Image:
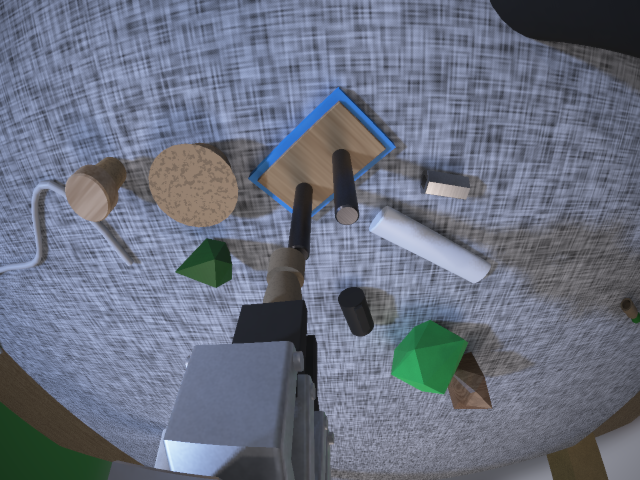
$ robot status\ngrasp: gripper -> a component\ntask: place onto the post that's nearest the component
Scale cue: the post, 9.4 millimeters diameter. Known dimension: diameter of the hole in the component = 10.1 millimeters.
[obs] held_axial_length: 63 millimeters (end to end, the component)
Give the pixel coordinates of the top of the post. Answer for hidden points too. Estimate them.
[298, 254]
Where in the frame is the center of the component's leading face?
[287, 260]
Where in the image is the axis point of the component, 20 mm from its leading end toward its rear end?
[283, 296]
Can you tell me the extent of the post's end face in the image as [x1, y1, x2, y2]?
[288, 247, 308, 262]
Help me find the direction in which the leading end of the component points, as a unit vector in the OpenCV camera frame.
[0.01, -0.62, 0.79]
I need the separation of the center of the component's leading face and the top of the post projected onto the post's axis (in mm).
2 mm
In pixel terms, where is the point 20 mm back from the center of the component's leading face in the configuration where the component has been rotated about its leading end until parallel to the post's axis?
[283, 296]
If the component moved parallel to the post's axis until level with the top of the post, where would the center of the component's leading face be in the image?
[288, 256]
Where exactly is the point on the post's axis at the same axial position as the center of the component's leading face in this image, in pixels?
[297, 258]
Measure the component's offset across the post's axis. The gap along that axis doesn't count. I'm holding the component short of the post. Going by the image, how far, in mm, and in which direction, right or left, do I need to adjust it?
4 mm, right
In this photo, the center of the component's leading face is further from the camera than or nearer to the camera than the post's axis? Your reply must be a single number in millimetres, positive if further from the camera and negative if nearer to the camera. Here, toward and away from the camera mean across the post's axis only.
2
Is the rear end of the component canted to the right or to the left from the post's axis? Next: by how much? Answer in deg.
0°
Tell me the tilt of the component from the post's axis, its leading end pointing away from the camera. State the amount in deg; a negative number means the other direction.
0
